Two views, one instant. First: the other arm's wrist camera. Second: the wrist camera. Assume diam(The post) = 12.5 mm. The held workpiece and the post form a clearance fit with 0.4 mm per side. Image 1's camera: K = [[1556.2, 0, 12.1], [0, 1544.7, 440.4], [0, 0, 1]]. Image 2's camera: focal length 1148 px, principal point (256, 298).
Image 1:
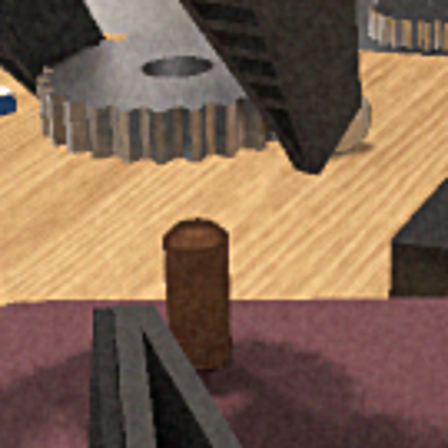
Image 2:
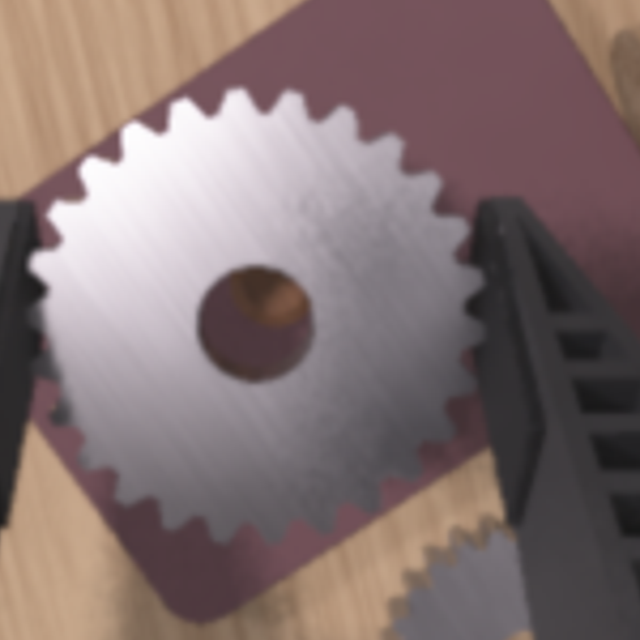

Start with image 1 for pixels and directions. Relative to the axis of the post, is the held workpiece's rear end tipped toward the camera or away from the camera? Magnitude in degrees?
0°
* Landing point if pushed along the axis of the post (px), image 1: (183, 224)
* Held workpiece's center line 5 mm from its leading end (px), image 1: (177, 90)
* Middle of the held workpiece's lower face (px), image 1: (179, 116)
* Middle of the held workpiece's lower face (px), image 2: (255, 311)
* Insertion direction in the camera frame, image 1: [0.09, 0.87, 0.49]
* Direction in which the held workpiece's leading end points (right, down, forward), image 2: [0.00, -0.15, 0.99]
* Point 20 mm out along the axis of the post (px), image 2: (277, 306)
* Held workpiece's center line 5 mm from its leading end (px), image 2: (255, 318)
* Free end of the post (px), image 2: (275, 284)
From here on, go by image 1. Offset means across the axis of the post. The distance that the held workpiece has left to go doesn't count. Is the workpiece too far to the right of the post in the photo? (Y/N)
N
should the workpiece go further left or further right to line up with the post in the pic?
further right
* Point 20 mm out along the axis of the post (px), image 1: (191, 125)
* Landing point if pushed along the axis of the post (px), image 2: (255, 286)
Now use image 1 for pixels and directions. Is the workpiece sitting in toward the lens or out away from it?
out
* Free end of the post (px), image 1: (195, 226)
